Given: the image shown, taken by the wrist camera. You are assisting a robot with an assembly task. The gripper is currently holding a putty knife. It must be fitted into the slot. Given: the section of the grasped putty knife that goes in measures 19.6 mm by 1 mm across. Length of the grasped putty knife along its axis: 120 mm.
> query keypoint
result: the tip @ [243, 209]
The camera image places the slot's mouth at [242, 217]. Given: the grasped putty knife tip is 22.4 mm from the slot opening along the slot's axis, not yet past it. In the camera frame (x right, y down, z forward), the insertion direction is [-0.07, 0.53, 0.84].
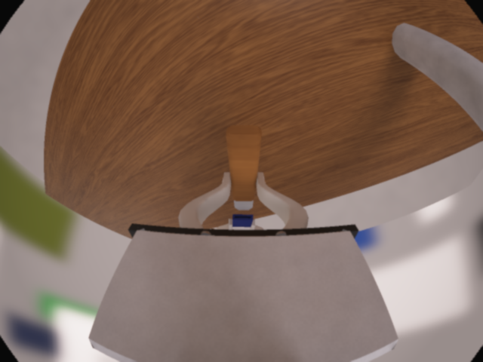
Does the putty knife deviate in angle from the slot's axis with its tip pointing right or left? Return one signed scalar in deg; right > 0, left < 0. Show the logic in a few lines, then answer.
Tip at [243, 209]
50 mm back along its center line: [243, 188]
If it were straight, that would be at [247, 187]
The difference has a component of 3.1 px left
At about 1.12 px/mm, that's 3.1 / 1.12 = 2.8 mm
Its tail end leans asin(2.8 / 50) = 3° that way, so its tip points right
Answer: 3
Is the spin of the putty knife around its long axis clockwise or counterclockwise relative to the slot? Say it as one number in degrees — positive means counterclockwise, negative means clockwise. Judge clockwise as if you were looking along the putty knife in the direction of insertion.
0
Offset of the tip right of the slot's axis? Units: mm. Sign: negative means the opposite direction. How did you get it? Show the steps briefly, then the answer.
Tip at [243, 209], slot at [242, 217]
Gap along the axis ≈ 22.4 mm
Pushed straight in, it lands at [242, 217]
Its miss has a component of 0.5 px left
Scale that way ≈ 0.8 px/mm
Offset = 0.5 / 0.8 = 0.6 mm
Answer: -0.6
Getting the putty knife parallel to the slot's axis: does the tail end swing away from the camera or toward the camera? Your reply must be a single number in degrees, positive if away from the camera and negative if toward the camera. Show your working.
Tip at [243, 209]
50 mm back along its center line: [243, 188]
If it were straight, that would be at [247, 187]
The difference has a component of 2.4 px toward the camera
At about 0.95 px/mm, that's 2.4 / 0.95 = 2.5 mm
Its tail end leans asin(2.5 / 50) = 3° that way, so its tip points away from the camera
Answer: 3
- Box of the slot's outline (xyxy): [234, 215, 251, 218]
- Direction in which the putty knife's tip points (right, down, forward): [-0.01, 0.50, 0.87]
